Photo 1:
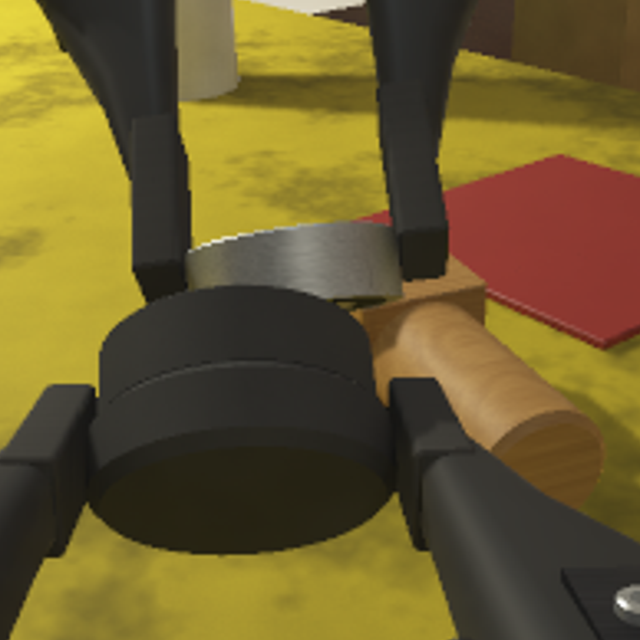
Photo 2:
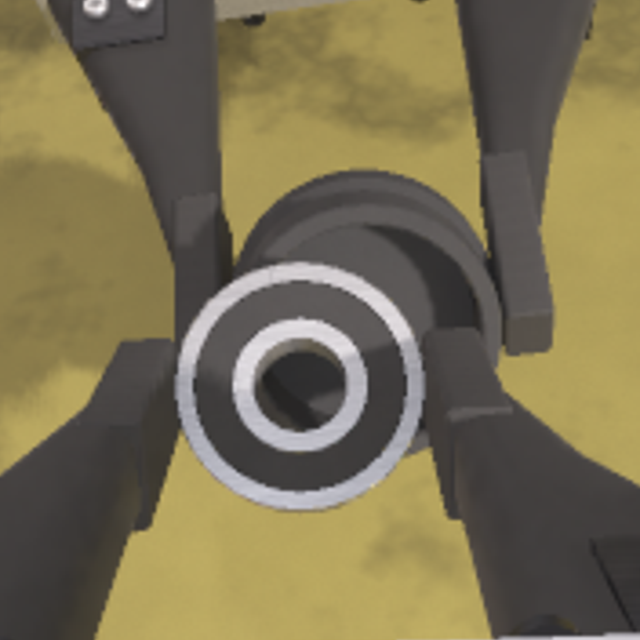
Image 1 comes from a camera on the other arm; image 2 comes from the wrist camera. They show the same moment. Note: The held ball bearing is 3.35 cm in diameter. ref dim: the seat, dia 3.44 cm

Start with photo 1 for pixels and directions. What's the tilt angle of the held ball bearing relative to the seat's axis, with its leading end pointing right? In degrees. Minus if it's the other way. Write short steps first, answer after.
Leading end at (297, 311)
10 mm back along its center line: (290, 249)
If it were straight, that would be at (293, 260)
The difference has a component of 3.2 px left
At about 6.24 px/mm, that's 3.2 / 6.24 = 0.5 mm
Its rear end leans asin(0.5 / 10) = 3° that way, so its leading end points right
Answer: +3

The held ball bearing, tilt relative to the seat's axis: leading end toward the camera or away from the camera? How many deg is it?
Away, 28°

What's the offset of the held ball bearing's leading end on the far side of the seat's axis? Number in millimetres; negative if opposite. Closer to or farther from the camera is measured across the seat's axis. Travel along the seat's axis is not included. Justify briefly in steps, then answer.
Photo 1: leading end at (297, 311), seat at (235, 359)
Photo 2: leading end at (302, 395), seat at (367, 339)
Let g be the gap along the axis, d the offset away from photo 1's camera, and s the offset to the right in photo 1
s ≈ 10.1 mm
In photo 1 it looks 7.1 mm out along the axis: 0.86 g - 0.5 d + 0.02 s = 7.1
In photo 2 it looks 6.7 mm out along the axis: 0.31 g + 0.95 d - 0.01 s = 6.7
Solving: g = 10.2 mm, d = 3.8 mm
Answer: +3.8
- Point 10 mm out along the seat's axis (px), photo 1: (232, 304)
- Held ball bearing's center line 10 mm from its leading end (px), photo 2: (300, 385)
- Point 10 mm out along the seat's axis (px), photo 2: (369, 361)
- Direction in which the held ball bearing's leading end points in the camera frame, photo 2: [0.00, 0.14, 0.99]
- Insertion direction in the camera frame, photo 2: [-0.01, -0.34, 0.94]
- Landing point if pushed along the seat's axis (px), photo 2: (303, 371)
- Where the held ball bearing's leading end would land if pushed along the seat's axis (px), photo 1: (303, 367)
